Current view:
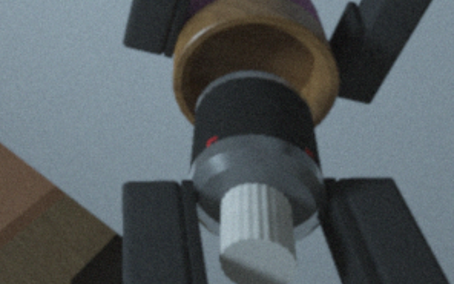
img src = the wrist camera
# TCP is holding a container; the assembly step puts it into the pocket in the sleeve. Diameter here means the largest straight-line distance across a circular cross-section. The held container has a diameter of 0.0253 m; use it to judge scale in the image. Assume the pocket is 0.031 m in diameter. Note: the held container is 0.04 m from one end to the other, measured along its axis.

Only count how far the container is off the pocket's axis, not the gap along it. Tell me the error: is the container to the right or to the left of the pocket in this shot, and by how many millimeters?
To the left, 1 millimeter
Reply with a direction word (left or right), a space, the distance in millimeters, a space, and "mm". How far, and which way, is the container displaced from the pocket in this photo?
left 1 mm
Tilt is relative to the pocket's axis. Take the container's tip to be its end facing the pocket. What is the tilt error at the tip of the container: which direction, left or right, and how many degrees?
Right, 3°
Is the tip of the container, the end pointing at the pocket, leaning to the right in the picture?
Yes
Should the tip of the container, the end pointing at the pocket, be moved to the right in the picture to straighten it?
No
